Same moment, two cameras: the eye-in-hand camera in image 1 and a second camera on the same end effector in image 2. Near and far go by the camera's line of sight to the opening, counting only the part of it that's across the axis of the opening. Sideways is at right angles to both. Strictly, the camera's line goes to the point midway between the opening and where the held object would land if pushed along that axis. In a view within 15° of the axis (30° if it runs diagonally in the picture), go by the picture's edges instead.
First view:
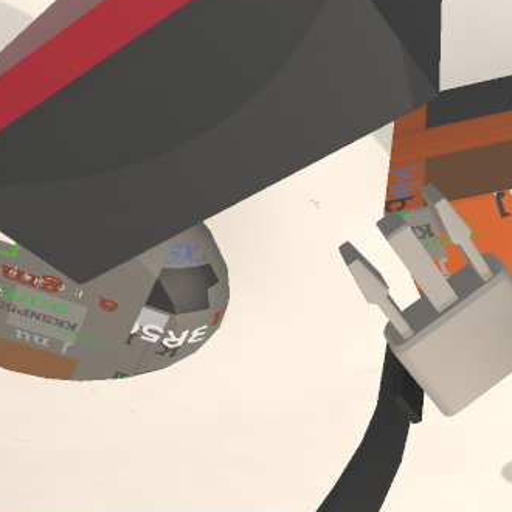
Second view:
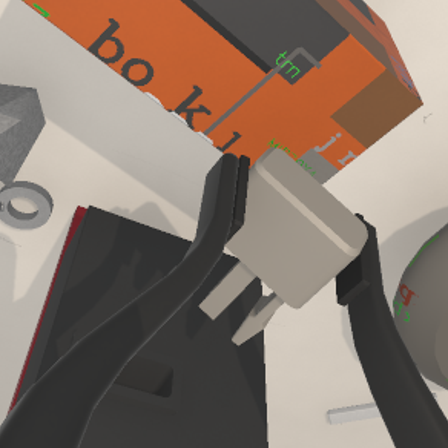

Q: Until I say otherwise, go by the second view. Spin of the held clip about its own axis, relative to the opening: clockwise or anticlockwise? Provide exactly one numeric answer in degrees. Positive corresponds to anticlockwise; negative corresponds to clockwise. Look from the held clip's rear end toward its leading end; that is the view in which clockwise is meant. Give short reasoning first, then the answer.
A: Across its leading end, its midline runs from (181, 272) to (246, 334)
Matched to the opening, that would run from (173, 288) to (251, 318)
So it's rolled about 27° clockwise
=> -27

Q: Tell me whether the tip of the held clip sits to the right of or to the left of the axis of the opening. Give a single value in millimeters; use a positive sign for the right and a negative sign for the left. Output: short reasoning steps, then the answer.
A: Leading end at (213, 303), opening at (127, 369)
Gap along the axis ≈ 26.5 mm
Pushed straight in, it lands at (165, 373)
Its miss has a component of 33.8 px to the right
Scale that way ≈ 4.22 px/mm
Offset = 33.8 / 4.22 = 8.0 mm
=> +8.0

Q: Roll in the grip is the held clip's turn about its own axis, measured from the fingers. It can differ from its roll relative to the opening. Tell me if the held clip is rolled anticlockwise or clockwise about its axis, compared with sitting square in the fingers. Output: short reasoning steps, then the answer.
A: Across its leading end, its midline runs from (181, 272) to (246, 334)
Square in the fingers, that would run from (173, 287) to (251, 319)
So it's rolled about 26° clockwise
=> clockwise

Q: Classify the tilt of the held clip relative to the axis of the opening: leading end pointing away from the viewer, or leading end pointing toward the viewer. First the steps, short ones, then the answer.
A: If it were straight, the held clip would be seen about 47° from end-on
It's seen about 42° from end-on
Its rear end leans 47 - 42 = 5° toward the viewer, so its leading end points away from the viewer
=> away

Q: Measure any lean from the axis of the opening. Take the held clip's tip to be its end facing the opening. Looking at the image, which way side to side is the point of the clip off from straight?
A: Left

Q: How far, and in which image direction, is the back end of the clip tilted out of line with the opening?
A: 6° to the right

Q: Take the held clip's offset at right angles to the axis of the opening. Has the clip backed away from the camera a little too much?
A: Yes

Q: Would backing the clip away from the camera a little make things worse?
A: Yes
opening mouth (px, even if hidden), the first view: (336, 89)
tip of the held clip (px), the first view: (390, 222)
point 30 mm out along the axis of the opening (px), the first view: (447, 221)
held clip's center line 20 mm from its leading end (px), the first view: (444, 300)
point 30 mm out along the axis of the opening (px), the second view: (180, 286)
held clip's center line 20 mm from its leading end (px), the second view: (260, 254)
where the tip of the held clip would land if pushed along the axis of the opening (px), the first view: (288, 111)

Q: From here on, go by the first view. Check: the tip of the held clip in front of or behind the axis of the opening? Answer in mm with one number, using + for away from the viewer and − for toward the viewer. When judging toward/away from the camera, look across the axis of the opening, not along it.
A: +6.0

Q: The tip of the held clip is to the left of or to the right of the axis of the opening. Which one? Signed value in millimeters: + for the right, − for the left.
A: -7.4
